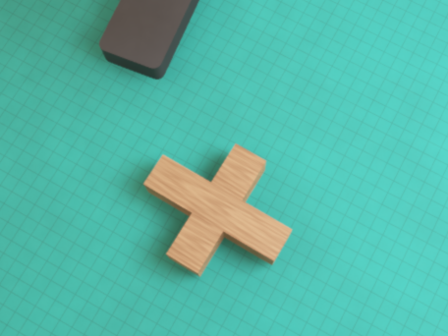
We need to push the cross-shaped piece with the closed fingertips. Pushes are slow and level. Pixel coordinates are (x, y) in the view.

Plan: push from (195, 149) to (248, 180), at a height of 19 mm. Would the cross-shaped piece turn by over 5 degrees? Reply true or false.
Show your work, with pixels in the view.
In the view, it goes mostly right.
The center of mass is at (217, 210).
The push's line passes above the center of mass.
Pushing right, above the center of mass, turns it clockwise.
Answer: true
